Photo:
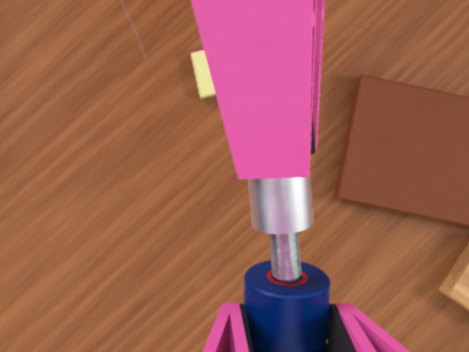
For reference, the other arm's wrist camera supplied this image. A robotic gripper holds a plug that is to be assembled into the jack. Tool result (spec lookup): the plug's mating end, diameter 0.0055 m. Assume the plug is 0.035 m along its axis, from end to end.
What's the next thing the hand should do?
Swing the plug's back end 6° to the right, pivoting on its tip. Shift the plug 5 mm further from the camera. Then push it straight in.
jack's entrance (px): (286, 276)
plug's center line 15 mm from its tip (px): (280, 202)
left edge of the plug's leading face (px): (277, 278)
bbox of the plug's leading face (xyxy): [277, 273, 297, 282]
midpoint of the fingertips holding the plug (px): (280, 162)
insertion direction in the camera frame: [0.00, 0.98, 0.21]
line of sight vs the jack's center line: 65°
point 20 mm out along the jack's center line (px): (290, 179)
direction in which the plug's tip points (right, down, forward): [0.11, 0.98, 0.18]
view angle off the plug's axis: 65°
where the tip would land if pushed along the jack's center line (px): (286, 287)
